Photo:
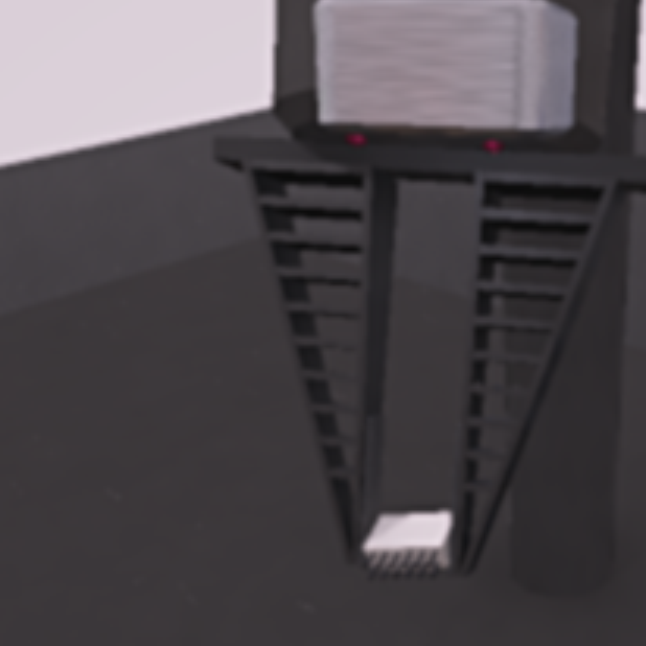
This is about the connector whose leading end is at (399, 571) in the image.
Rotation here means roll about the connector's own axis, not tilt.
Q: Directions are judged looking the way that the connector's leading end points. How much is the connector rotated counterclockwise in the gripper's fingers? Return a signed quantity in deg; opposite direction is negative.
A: -10
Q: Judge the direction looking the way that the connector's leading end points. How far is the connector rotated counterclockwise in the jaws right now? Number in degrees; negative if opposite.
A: -10
